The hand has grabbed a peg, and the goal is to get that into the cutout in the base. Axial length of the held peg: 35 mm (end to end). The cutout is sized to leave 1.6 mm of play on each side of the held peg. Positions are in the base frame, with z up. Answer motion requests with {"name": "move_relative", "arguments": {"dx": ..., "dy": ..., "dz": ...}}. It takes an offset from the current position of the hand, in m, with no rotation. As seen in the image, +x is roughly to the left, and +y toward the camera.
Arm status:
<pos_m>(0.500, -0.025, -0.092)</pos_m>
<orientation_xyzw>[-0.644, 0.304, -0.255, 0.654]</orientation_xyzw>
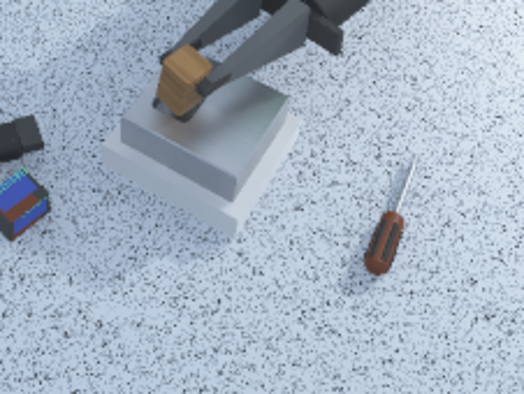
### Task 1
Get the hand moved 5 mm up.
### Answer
{"name": "move_relative", "arguments": {"dx": 0.000, "dy": 0.000, "dz": 0.005}}
